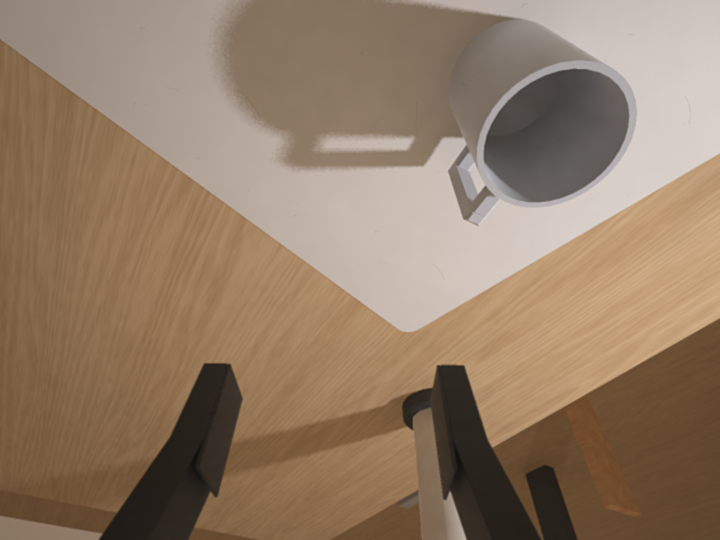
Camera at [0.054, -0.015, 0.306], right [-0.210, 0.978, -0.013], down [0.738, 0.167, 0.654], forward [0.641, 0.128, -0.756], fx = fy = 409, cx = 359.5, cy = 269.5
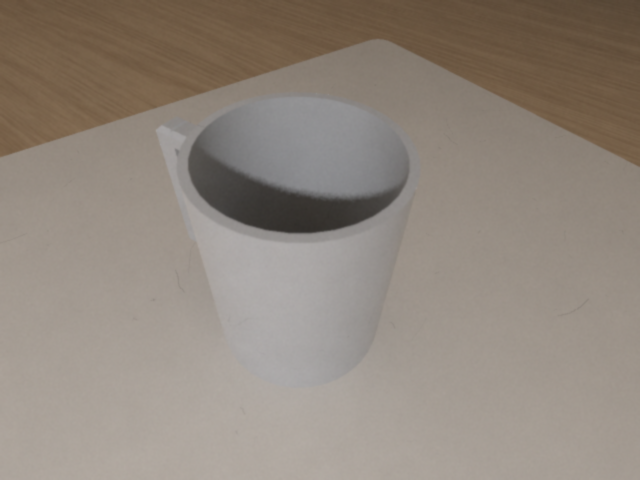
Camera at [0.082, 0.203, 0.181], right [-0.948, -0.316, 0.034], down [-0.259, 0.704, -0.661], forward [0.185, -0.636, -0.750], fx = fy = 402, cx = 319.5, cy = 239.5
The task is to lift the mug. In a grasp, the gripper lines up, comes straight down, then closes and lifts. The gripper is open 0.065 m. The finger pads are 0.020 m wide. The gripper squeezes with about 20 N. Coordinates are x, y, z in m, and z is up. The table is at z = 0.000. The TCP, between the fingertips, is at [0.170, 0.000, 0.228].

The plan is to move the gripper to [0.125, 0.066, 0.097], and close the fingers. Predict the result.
It's held firmly, and lifts cleanly.

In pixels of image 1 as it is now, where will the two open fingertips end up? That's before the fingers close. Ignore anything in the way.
[424, 135] and [548, 135]

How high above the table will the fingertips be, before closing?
0.097 m

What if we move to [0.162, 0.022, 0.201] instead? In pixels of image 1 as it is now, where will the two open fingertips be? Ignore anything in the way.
[313, 315] and [485, 316]

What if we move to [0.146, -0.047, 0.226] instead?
[74, 304] and [301, 305]

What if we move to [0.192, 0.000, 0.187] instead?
[258, 328] and [405, 329]
